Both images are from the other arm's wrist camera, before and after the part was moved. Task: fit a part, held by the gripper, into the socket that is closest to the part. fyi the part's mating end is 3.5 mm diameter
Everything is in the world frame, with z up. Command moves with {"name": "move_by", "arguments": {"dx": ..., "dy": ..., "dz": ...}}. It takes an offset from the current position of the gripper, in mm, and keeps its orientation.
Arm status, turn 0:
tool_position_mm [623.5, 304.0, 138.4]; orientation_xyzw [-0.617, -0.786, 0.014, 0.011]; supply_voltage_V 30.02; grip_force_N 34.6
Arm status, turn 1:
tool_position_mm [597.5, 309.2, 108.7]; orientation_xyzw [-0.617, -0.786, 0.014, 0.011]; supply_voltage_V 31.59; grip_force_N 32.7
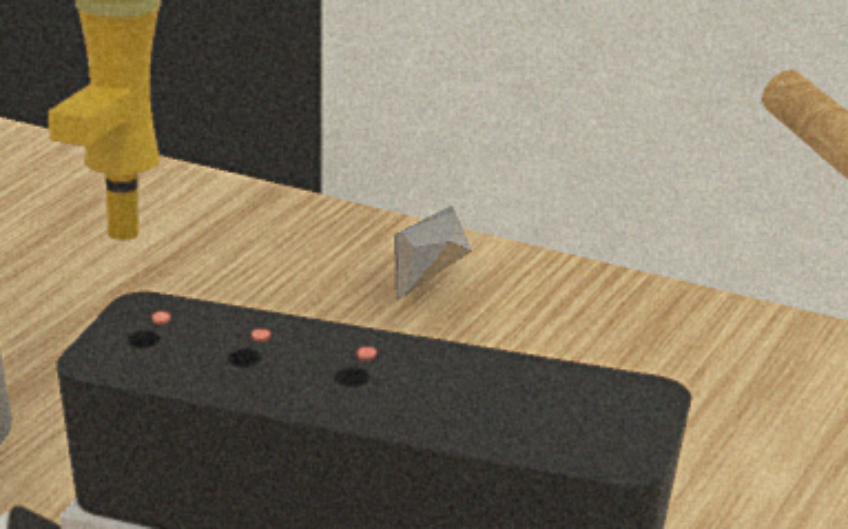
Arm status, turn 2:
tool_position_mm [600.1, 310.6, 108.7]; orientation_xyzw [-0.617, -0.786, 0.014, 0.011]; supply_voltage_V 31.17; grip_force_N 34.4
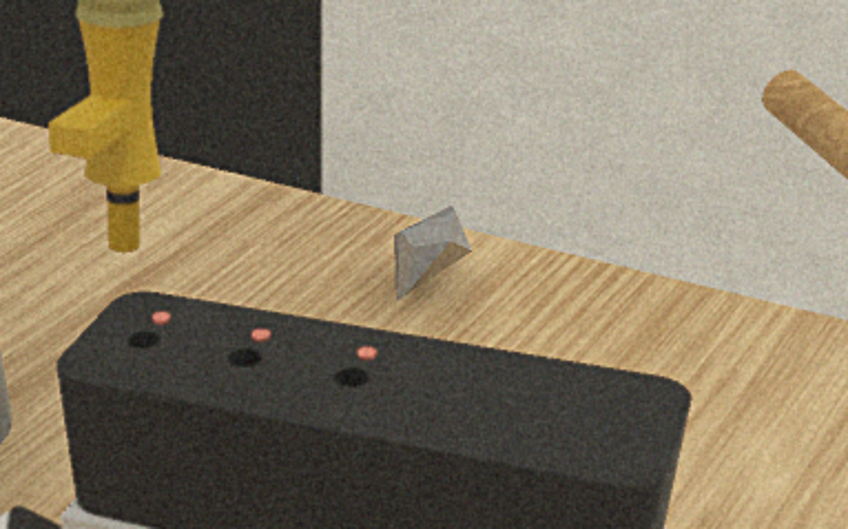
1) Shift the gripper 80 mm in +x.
{"name": "move_by", "arguments": {"dx": 80.0, "dy": 0.0, "dz": 0.0}}

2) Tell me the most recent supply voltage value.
31.17 V

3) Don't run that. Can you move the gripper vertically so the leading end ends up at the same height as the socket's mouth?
{"name": "move_by", "arguments": {"dx": 0.0, "dy": 0.0, "dz": -11.4}}

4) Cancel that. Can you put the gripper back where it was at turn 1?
{"name": "move_by", "arguments": {"dx": -2.6, "dy": -1.4, "dz": 0.0}}
